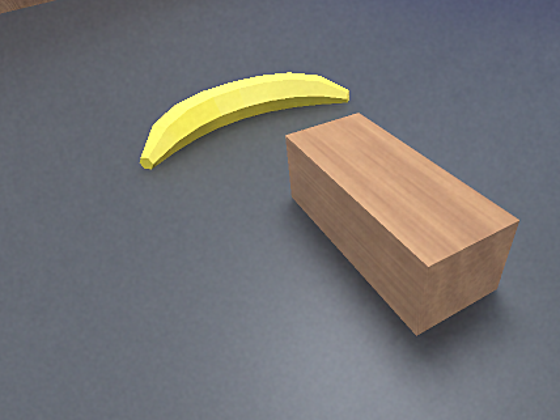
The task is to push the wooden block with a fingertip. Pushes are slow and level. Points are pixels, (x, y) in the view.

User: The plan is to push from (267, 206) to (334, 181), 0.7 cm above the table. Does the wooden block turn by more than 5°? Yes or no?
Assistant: Yes
